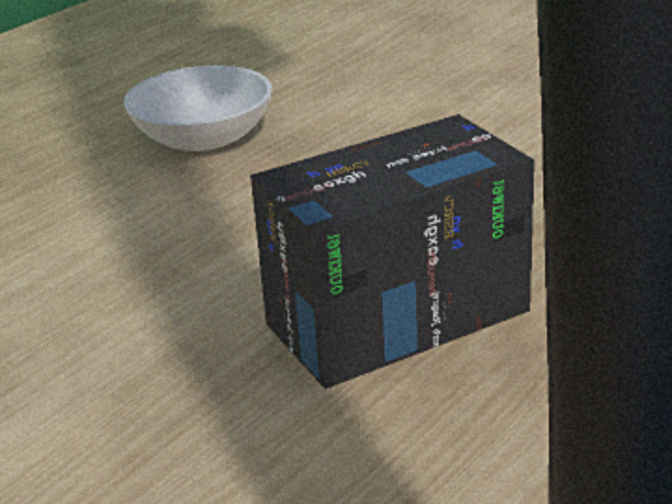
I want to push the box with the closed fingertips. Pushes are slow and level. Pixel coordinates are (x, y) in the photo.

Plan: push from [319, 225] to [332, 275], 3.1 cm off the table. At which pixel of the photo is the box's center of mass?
[394, 245]

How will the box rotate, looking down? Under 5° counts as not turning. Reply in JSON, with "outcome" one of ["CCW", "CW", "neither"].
{"outcome": "CCW"}
